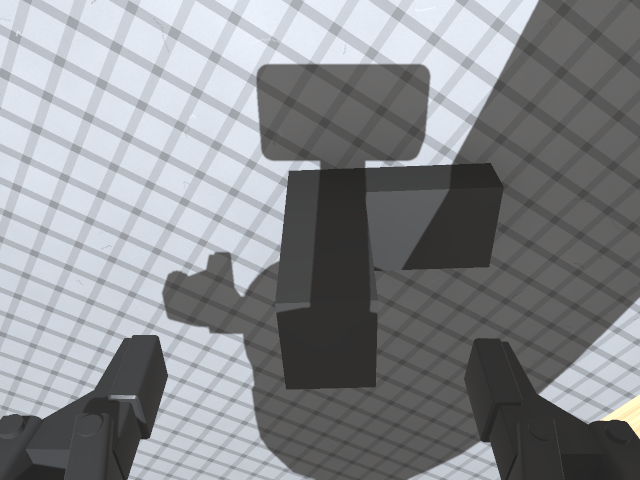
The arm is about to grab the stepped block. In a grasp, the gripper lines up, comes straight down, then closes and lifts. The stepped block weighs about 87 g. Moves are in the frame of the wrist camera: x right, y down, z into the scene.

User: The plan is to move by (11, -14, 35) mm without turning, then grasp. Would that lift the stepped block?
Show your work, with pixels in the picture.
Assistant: Open fingertips: (232, 284) and (470, 287)
Their height above the table: 51 mm
Way in: clear.
The fingers overlap it by 21 mm from their tips.
Width at the pads: 27 mm
Once gripped, the pads press on it head-on.
Weight: about 87 g
Center of mass: (359, 251), 12 mm horizontally from the middle of where it's gripped
The pads can hold that.
Answer: Yes
